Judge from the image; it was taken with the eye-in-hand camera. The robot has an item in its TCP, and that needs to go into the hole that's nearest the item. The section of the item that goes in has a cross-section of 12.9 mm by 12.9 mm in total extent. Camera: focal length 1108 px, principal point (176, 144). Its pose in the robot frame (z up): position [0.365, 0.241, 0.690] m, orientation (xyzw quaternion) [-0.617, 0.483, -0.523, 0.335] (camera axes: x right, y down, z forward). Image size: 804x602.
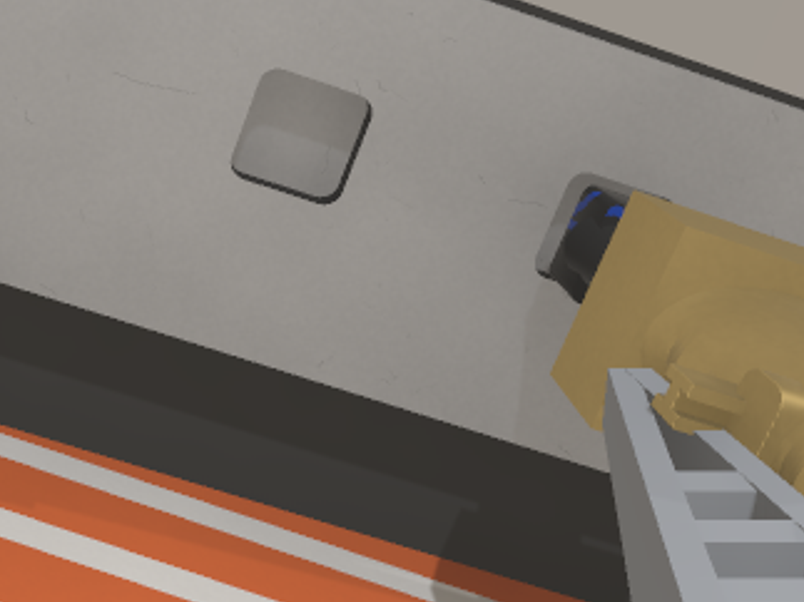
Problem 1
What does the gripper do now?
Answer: It's lined up and straight, so slide it straight in.

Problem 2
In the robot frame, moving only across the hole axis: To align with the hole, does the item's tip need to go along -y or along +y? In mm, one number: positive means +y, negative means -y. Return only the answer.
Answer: -0.2

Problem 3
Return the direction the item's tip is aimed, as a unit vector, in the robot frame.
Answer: [1.00, -0.01, 0.00]

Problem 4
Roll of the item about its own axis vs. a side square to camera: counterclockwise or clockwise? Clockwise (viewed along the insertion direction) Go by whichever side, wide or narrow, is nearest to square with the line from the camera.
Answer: counterclockwise

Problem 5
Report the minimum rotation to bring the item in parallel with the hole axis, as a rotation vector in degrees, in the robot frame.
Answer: [0, 0, 0]

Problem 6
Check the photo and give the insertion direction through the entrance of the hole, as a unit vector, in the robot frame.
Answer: [1.00, -0.01, 0.00]
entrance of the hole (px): (605, 238)
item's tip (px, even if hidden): (611, 243)
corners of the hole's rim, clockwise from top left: (575, 167), (682, 203), (633, 307), (528, 272)
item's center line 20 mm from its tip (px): (684, 305)
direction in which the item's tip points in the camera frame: [-0.01, -0.24, 0.97]
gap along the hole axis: 2.5 mm
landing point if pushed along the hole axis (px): (604, 237)
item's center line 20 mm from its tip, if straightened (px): (683, 304)
